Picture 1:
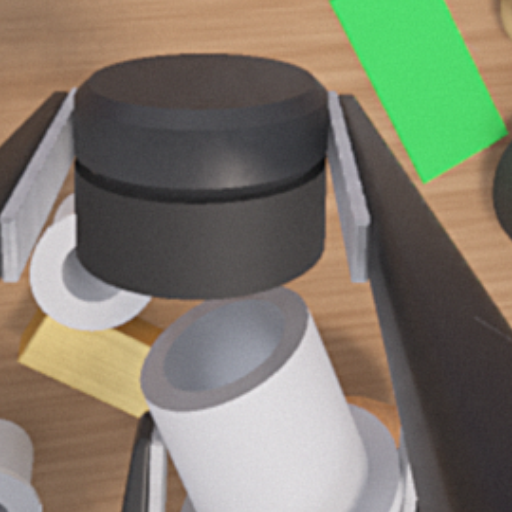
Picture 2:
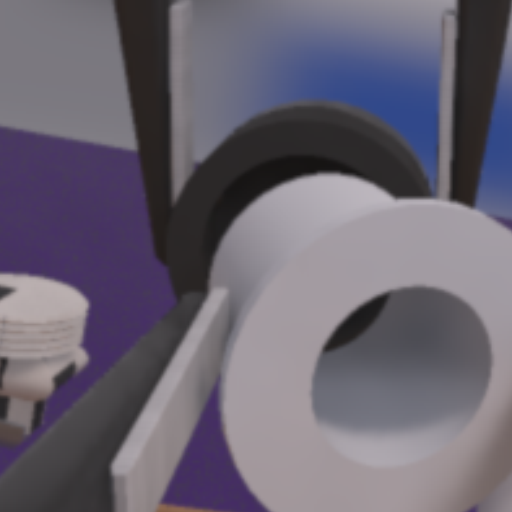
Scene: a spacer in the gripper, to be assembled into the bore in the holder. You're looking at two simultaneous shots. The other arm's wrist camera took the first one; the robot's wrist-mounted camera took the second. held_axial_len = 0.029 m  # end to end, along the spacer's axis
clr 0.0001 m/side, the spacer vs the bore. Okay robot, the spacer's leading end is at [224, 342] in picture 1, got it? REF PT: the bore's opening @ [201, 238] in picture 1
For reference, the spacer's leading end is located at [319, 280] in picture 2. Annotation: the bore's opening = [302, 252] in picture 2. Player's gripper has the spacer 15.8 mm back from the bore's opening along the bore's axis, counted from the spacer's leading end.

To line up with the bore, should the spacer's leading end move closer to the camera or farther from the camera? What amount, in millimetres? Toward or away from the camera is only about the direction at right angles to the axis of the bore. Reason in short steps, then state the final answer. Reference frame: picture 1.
Picture 1: leading end at [224, 342], bore at [201, 238]
Picture 2: leading end at [319, 280], bore at [302, 252]
Let g be the gap along the axis, d the offset away from picture 1's camera, and s the offset to the right in picture 1
s ≈ 3.4 mm
In picture 1 it looks 14.8 mm out along the axis: 0.91 g - 0.41 d + 0.01 s = 14.8
In picture 2 it looks 2.5 mm out along the axis: 0.27 g + 0.93 d - 0.26 s = 2.5
Solving: g = 15.8 mm, d = -0.9 mm
Answer: 0.9 mm farther
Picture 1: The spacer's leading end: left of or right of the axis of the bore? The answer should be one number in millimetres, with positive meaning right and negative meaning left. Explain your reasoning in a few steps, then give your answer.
Leading end at [224, 342], bore at [201, 238]
Gap along the axis ≈ 15.8 mm
Pushed straight in, it lands at [224, 240]
Its miss has a component of 23.2 px right
Scale that way ≈ 6.87 px/mm
Offset = 23.2 / 6.87 = 3.4 mm
Answer: 3.4
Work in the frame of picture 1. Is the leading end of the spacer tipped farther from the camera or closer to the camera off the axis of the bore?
Closer
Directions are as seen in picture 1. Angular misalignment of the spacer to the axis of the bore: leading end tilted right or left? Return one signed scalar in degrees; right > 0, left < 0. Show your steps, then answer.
Leading end at [224, 342]
20 mm back along its center line: [271, 452]
If it were straight, that would be at [223, 468]
The difference has a component of 48.6 px right
At about 6.62 px/mm, that's 48.6 / 6.62 = 7.3 mm
Its rear end leans asin(7.3 / 20) = 21° that way, so its leading end points left
Answer: -21
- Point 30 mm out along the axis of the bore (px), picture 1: [200, 429]
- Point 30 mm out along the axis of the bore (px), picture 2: [277, 322]
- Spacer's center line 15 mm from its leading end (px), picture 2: [359, 325]
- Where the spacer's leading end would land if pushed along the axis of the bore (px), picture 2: [328, 247]
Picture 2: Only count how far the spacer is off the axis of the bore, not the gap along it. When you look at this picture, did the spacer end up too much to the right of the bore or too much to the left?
right
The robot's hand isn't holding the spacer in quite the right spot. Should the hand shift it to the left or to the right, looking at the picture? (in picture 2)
It should shift it to the left.
